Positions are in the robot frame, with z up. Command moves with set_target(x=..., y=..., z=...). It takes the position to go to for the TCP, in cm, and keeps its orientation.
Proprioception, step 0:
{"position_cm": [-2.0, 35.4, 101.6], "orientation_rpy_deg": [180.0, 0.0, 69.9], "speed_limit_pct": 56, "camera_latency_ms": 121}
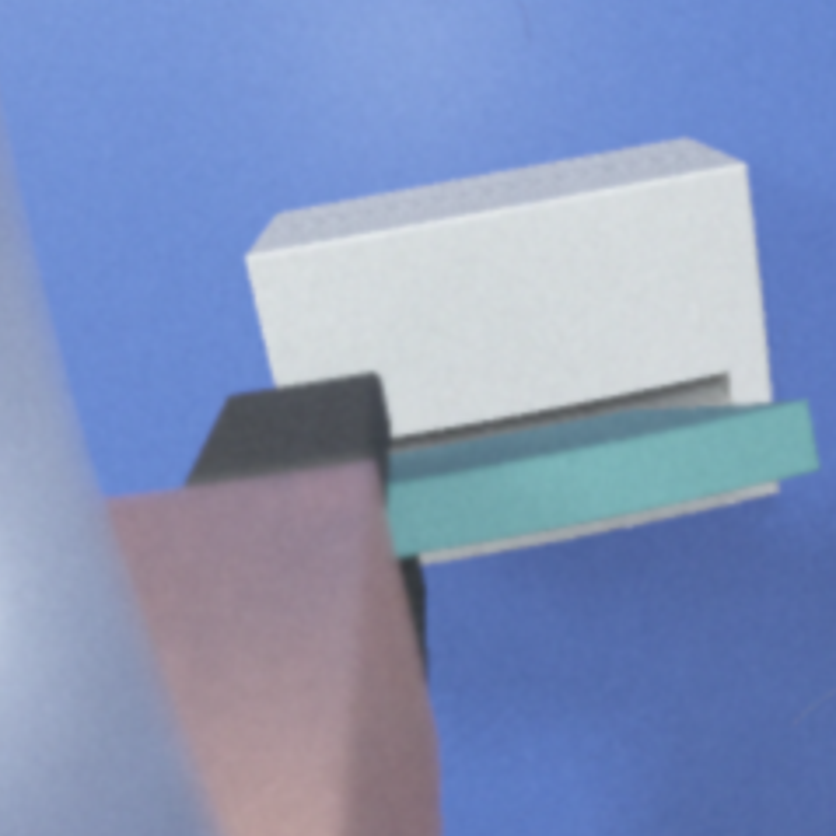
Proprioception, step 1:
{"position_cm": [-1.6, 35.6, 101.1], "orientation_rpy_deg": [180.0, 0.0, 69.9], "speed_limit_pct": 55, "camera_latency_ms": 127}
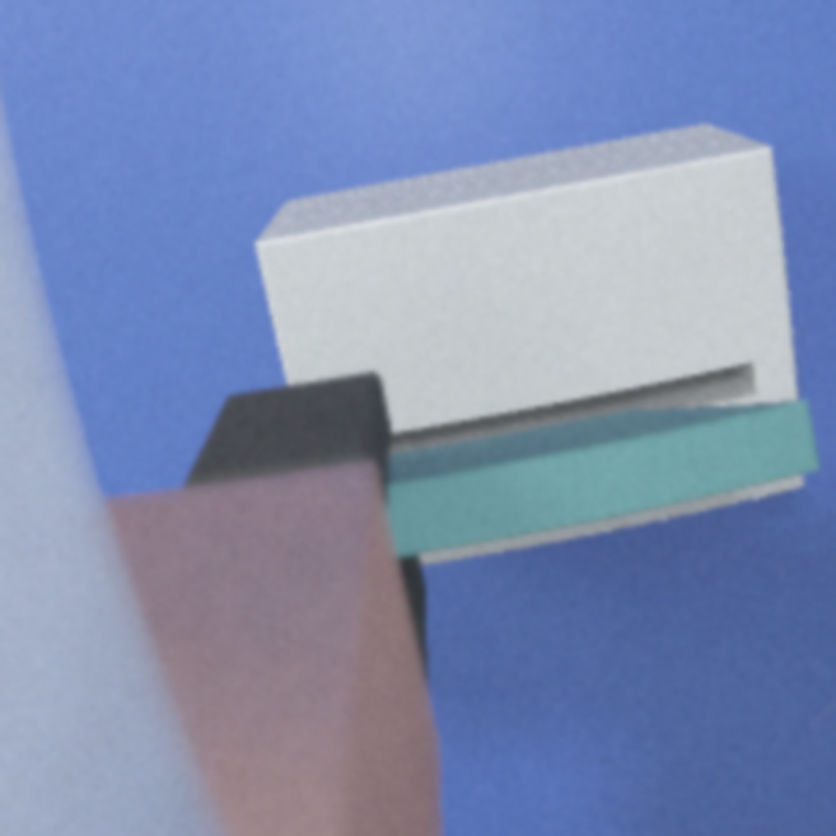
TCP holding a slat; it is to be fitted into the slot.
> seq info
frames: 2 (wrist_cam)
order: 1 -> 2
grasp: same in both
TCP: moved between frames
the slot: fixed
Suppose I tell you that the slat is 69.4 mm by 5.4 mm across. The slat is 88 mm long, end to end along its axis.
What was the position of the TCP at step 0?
[-2.0, 35.4, 101.6]
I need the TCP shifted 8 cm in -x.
set_target(x=-9.6, y=35.6, z=101.1)
